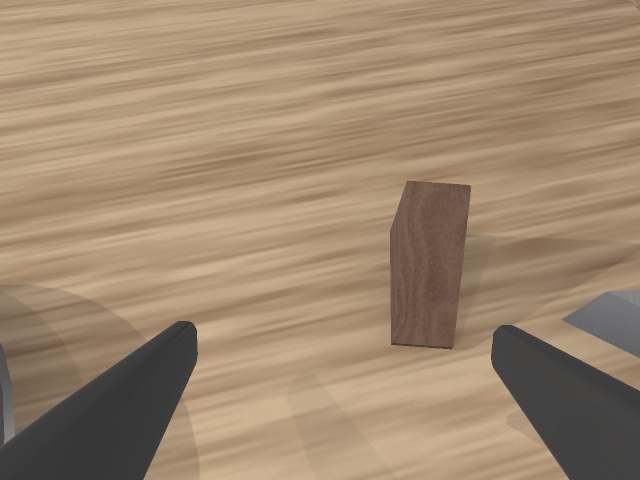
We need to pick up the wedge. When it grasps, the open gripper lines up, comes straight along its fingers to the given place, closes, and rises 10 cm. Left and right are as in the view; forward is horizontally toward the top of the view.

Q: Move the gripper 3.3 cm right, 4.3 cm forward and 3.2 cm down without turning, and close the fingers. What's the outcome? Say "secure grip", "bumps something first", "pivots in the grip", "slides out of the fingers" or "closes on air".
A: secure grip

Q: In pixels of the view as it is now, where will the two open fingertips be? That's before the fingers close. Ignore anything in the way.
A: (316, 255) and (524, 258)

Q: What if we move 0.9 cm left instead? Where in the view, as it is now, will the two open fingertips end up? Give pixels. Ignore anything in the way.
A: (164, 342) and (460, 345)

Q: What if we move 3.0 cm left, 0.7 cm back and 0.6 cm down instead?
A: (91, 373) and (384, 376)

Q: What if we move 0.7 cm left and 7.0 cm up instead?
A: (30, 201) and (629, 211)

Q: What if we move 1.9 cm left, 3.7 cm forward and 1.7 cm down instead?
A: (168, 250) and (401, 253)

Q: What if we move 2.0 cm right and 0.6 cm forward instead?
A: (270, 320) and (556, 324)

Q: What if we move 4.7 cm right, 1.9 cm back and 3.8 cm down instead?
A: (357, 429) and (599, 431)

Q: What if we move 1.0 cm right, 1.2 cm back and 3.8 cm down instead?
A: (248, 409) and (487, 411)
